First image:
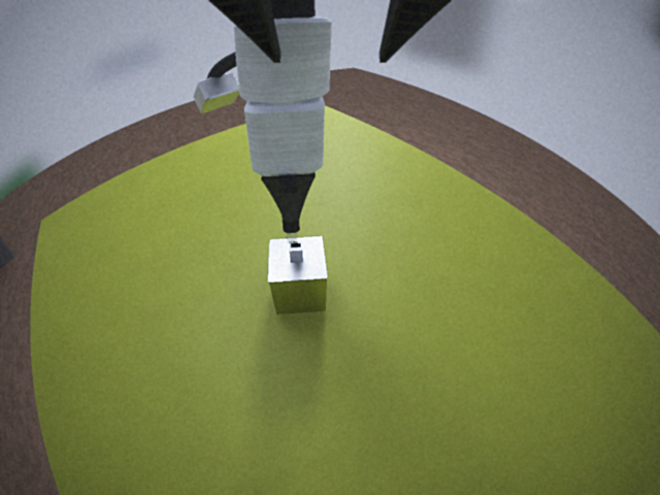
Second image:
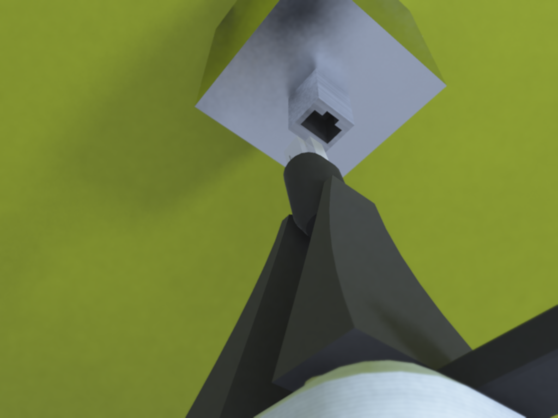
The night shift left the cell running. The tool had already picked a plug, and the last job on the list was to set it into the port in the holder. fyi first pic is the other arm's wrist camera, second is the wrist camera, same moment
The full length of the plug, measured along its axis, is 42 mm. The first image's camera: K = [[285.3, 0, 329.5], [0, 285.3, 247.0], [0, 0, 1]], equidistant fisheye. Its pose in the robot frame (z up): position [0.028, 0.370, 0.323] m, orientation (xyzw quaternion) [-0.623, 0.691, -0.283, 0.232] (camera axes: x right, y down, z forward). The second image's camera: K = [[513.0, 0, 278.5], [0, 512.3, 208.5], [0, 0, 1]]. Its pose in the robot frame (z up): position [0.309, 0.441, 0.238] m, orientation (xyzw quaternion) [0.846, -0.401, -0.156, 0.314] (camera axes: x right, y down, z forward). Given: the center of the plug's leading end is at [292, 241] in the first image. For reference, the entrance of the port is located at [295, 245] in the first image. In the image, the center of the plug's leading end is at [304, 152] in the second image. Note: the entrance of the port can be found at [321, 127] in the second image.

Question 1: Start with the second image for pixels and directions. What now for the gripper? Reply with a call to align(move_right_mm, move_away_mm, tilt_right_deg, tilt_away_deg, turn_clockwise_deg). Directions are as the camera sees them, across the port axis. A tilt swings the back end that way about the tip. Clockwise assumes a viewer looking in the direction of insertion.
align(5.9, -1.5, -8, 7, 0)

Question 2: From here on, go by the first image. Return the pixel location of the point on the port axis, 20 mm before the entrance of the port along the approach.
[294, 232]

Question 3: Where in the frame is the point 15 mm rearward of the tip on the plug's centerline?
[291, 229]

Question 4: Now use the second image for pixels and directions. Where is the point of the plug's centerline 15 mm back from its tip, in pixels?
[312, 176]

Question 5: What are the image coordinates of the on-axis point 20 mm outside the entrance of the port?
[324, 163]

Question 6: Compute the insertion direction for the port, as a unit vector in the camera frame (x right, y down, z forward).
[0.01, -0.66, 0.75]

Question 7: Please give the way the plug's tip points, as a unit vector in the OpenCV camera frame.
[-0.11, -0.54, 0.83]

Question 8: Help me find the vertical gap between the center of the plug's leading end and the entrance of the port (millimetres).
11.7

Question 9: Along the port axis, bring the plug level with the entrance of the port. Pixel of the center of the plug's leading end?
[303, 132]

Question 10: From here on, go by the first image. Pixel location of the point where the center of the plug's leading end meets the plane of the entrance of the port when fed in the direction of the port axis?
[292, 249]
